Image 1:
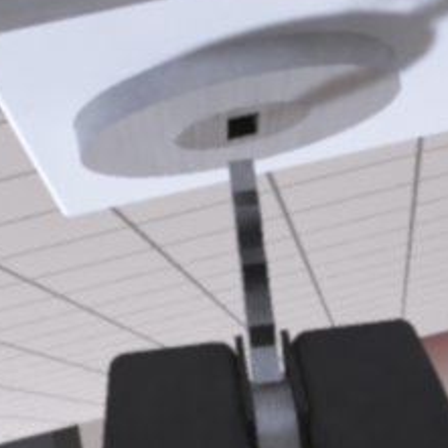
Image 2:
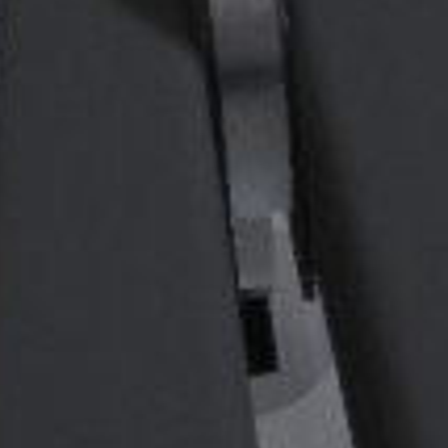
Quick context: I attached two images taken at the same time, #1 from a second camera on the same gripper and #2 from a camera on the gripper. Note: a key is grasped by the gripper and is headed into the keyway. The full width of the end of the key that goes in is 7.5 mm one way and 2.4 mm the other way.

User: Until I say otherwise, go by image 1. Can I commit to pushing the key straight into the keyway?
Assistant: No. Swing the key's tail end 6° right, pivoting on its tip. Shift the key 1 mm right and 1 mm closer to the camera. Then push it straight in.
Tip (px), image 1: (240, 162)
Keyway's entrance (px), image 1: (242, 126)
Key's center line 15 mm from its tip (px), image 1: (259, 321)
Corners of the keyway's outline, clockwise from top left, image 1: (226, 118), (259, 110), (257, 133), (226, 140)
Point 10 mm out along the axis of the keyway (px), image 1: (266, 227)
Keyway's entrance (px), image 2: (249, 317)
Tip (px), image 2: (254, 281)
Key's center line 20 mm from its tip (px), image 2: (243, 119)
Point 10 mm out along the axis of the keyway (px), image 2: (227, 246)
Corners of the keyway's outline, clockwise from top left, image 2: (220, 265), (263, 257), (279, 372), (234, 380)
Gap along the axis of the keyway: 3 mm
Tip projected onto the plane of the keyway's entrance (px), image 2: (260, 303)
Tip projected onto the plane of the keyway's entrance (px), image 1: (233, 130)
